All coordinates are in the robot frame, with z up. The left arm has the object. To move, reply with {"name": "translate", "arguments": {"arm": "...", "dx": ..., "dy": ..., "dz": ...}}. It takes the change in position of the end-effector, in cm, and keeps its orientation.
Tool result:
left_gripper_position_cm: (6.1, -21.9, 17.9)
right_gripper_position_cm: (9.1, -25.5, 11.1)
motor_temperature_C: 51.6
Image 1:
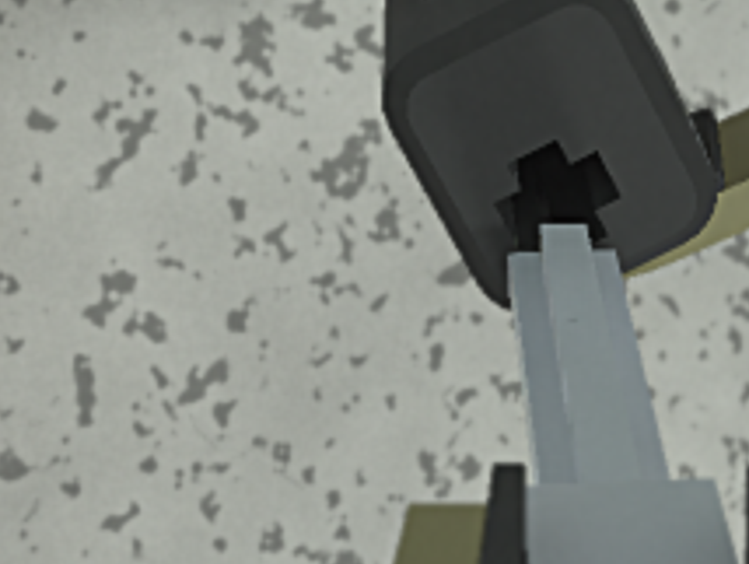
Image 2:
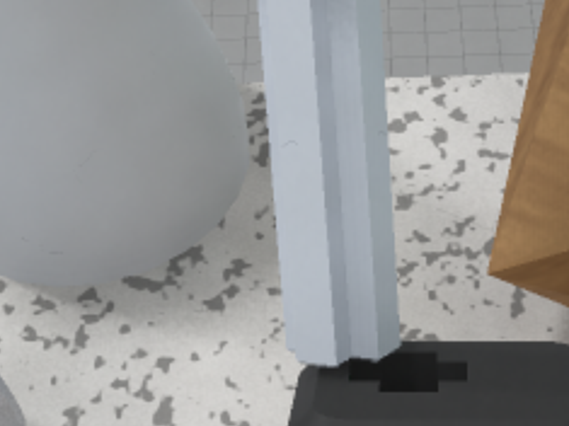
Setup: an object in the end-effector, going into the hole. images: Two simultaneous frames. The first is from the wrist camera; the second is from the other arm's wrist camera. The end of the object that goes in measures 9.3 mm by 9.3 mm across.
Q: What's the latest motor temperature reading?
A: 51.6 C
